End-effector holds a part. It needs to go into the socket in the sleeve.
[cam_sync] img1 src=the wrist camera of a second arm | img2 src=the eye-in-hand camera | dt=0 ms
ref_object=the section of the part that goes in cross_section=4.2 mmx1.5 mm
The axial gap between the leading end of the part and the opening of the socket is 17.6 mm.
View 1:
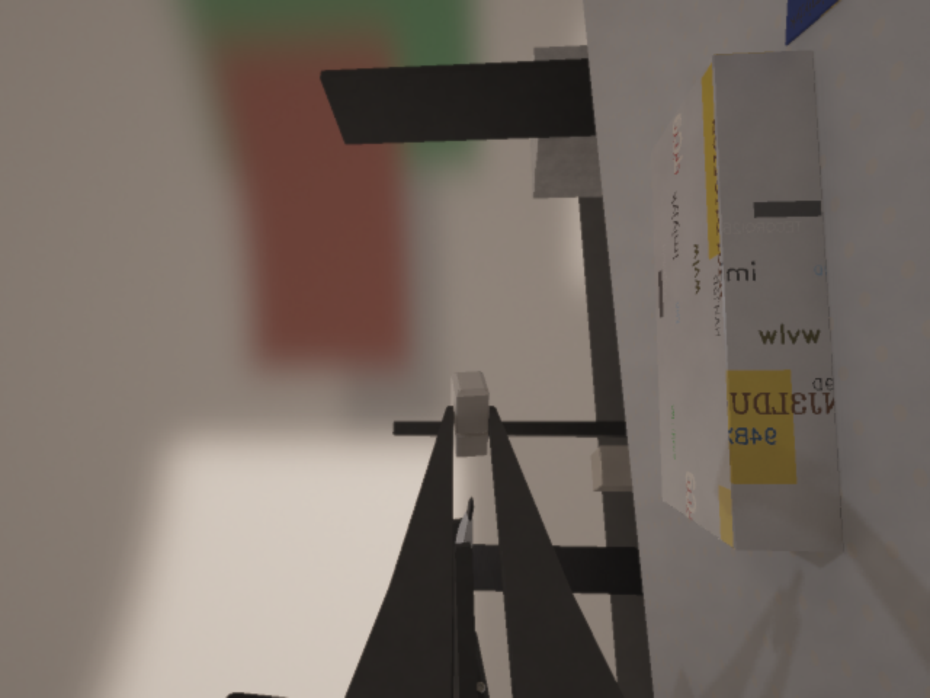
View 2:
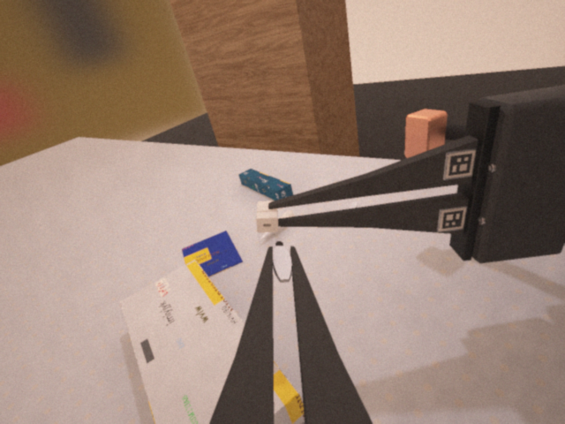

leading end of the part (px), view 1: (472, 499)
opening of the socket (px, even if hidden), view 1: (469, 443)
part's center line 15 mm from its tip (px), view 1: (466, 533)
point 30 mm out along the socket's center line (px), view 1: (468, 511)
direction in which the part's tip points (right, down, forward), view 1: [0.13, -0.90, -0.41]
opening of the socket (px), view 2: (267, 225)
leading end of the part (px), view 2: (279, 241)
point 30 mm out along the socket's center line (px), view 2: (266, 255)
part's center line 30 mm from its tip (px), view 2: (283, 270)
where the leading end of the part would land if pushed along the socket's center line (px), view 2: (278, 225)
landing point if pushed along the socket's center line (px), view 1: (472, 456)

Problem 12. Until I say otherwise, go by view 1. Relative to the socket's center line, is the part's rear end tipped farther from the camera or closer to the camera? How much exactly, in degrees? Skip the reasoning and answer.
closer, 4°

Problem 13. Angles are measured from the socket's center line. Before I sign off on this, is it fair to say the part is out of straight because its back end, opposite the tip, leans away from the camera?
No

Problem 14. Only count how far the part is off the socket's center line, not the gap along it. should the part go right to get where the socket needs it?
no

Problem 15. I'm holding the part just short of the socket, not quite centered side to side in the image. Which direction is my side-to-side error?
Rightward.

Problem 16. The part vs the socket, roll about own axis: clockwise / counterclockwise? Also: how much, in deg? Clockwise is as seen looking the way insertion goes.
Hard to tell from this view: probably between 13° clockwise and 21° counterclockwise. A closer look or another angle would help.

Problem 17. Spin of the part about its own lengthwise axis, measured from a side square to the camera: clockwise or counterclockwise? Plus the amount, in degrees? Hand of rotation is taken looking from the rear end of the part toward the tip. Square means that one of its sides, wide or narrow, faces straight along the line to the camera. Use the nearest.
Can't tell exactly from this view: somewhere between 36° clockwise and 5° counterclockwise. I'd look again from closer, or from another side.

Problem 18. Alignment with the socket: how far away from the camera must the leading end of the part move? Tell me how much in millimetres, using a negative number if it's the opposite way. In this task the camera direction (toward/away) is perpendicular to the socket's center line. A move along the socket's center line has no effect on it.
6.5

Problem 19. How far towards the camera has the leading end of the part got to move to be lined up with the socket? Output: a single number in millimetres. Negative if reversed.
-6.5

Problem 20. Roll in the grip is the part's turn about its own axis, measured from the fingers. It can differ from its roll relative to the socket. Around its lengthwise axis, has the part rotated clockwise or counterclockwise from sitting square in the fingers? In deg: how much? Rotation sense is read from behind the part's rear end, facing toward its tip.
Can't tell exactly from this view: somewhere between 26° clockwise and 8° counterclockwise. I'd look again from closer, or from another side.

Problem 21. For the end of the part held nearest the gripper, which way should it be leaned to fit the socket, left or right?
right

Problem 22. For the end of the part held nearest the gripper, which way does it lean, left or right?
left
